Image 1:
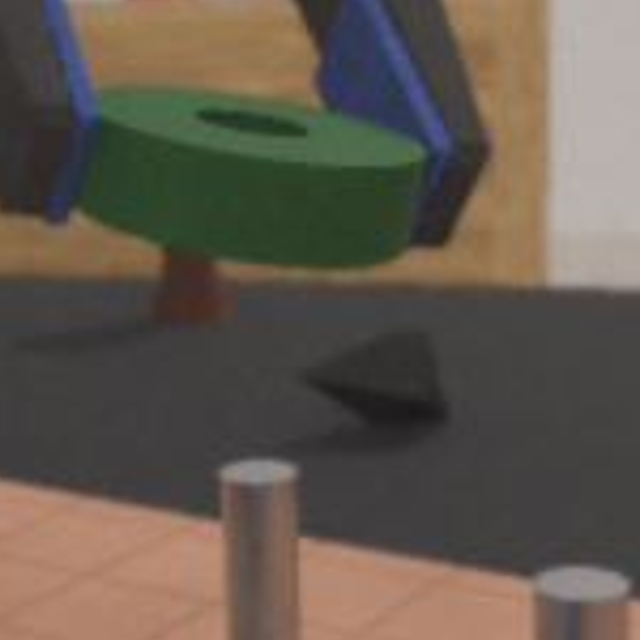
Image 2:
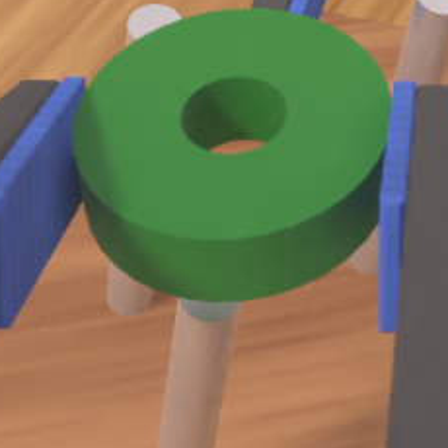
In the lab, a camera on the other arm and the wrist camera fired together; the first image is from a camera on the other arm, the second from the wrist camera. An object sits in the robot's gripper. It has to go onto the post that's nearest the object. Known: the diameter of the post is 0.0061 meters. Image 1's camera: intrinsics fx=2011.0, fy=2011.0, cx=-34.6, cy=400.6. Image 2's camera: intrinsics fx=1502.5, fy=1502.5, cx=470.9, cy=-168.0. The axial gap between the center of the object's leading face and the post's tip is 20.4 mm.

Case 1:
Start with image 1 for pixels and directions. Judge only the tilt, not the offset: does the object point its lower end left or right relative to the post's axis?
left

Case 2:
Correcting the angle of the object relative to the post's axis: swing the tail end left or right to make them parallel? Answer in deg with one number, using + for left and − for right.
12

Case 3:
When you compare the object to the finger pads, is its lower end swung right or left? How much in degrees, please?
0°

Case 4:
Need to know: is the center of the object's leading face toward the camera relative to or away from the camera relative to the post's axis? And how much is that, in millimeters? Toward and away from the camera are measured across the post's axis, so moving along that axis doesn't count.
away, 0.4 mm

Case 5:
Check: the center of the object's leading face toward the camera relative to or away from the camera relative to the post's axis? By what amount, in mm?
away, 0.4 mm

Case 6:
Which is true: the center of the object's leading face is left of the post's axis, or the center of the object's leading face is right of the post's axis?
left

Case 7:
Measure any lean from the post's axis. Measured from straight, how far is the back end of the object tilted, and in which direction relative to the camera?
3°, toward the camera
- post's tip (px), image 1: [258, 472]
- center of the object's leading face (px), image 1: [234, 221]
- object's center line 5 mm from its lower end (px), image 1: [245, 158]
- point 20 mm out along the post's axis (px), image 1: [249, 226]
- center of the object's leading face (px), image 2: [240, 177]
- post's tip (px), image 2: [210, 293]
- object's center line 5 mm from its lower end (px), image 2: [236, 137]
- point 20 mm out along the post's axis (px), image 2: [230, 172]
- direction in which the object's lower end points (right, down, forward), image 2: [-0.02, 0.82, 0.57]
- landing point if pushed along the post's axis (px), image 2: [219, 302]
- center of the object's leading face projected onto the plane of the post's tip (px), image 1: [243, 471]

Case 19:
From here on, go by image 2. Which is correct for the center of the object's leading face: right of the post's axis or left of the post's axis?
right
